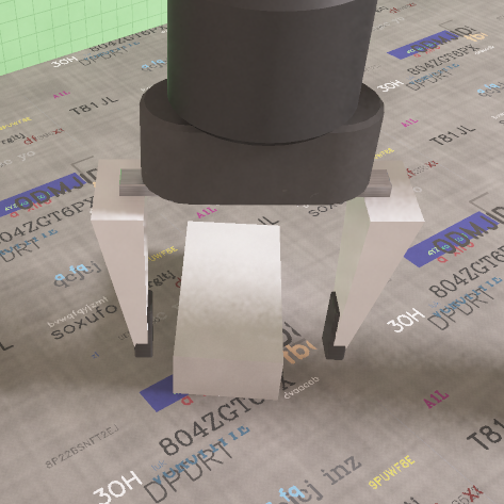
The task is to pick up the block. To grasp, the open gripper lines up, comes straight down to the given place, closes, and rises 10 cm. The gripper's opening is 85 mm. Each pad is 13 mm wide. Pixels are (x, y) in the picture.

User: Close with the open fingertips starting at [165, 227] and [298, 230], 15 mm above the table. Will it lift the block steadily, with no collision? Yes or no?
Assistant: No
